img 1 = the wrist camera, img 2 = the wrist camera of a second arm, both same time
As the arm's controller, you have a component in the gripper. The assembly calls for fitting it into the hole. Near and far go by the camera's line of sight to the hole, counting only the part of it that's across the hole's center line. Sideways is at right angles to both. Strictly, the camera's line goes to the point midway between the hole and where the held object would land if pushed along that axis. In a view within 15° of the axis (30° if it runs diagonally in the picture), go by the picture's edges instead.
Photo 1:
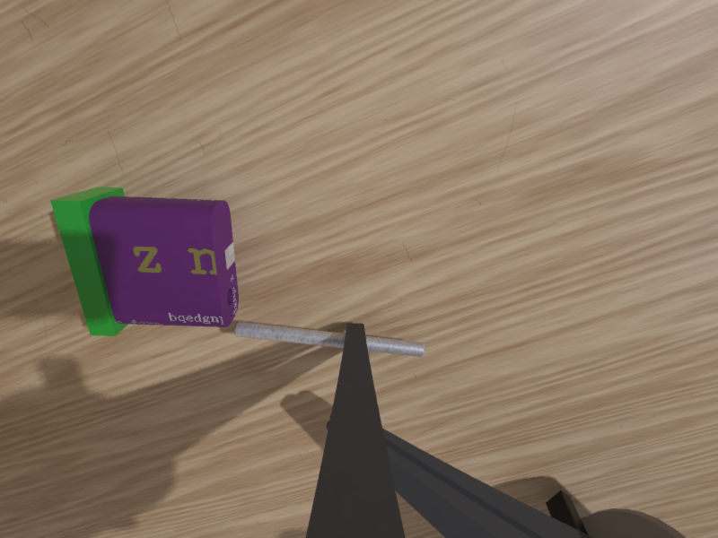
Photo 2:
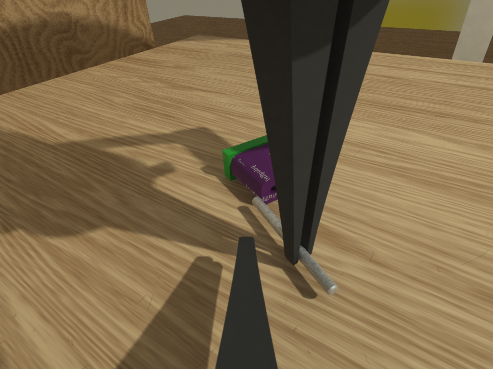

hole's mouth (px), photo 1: (230, 296)
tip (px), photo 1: (235, 328)
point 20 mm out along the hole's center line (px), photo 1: (290, 298)
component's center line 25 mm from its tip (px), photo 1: (307, 336)
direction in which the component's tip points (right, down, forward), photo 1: [-0.99, -0.12, -0.04]
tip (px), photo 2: (255, 199)
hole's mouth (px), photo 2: (274, 189)
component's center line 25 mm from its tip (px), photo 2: (279, 227)
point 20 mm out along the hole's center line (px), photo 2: (296, 208)
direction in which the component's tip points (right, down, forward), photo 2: [-0.45, -0.51, 0.74]
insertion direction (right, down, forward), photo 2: [-0.52, -0.48, 0.70]
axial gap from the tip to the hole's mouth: 0.3 mm
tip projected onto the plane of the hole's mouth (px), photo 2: (255, 199)
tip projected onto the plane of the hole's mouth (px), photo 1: (234, 328)

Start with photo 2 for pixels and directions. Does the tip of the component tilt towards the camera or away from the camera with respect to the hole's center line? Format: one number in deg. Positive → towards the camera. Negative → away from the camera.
-3

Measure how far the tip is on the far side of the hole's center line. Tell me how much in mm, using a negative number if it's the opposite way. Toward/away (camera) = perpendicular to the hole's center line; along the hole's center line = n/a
-6.7

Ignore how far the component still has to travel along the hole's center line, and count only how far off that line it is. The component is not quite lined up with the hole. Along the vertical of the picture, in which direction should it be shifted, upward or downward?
Upward

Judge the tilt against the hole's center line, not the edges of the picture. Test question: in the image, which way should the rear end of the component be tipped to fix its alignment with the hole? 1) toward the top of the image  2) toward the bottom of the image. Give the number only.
1

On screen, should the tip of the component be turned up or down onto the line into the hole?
down
